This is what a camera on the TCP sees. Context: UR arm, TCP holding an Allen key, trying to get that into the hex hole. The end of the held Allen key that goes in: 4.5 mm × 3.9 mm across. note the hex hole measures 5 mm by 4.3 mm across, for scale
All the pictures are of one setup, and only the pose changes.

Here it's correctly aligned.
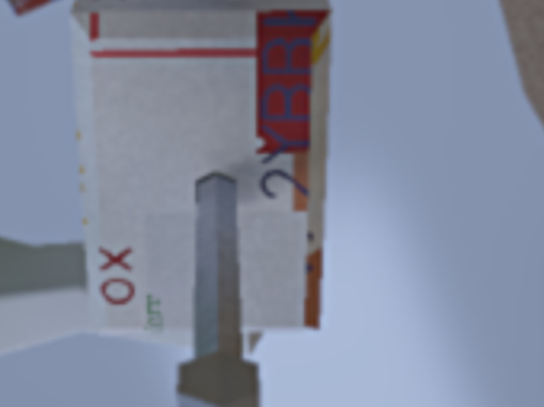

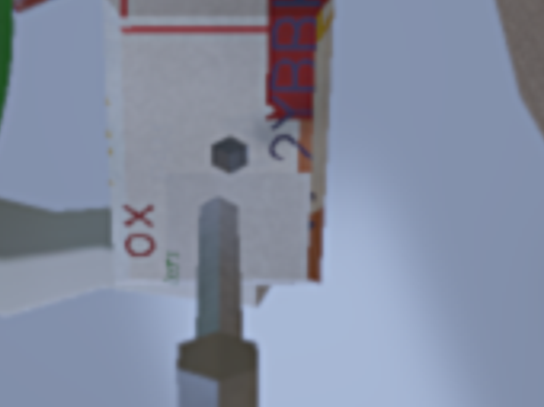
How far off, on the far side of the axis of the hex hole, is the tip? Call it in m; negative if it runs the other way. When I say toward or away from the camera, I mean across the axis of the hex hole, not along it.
0.0000
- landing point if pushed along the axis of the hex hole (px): (218, 155)
